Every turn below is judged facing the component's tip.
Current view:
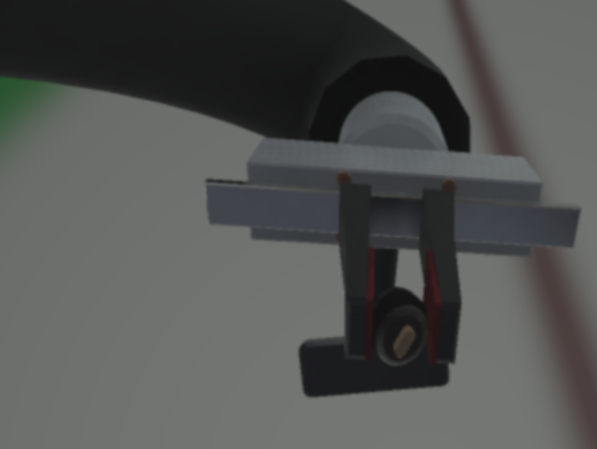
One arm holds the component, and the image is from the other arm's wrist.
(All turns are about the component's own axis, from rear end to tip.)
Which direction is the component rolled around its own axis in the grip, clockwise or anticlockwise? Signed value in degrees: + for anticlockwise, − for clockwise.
-28

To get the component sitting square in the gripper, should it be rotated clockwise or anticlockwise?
anticlockwise

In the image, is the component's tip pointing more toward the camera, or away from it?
toward
